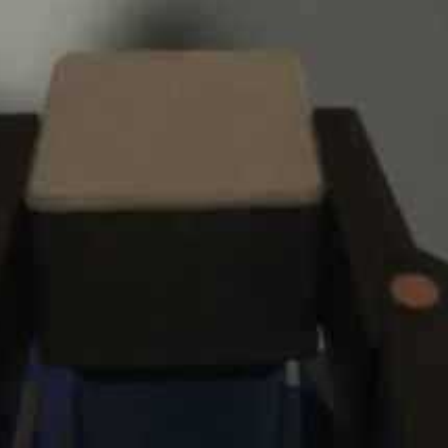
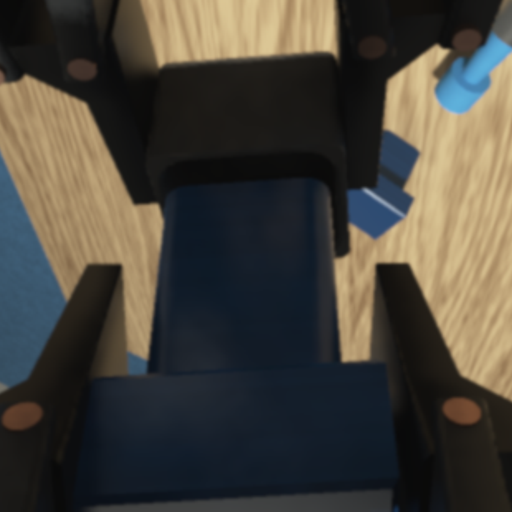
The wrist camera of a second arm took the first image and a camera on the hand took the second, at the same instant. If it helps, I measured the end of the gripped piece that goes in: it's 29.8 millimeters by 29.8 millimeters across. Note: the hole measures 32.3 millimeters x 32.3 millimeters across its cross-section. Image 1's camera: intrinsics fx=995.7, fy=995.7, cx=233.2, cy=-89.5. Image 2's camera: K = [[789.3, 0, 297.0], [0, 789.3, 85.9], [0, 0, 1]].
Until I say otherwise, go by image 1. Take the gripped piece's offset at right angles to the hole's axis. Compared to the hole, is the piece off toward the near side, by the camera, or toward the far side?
Toward the near side, 0.8 mm.

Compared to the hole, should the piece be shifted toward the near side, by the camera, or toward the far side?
Toward the far side, 0.8 mm.

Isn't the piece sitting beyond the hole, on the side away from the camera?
No
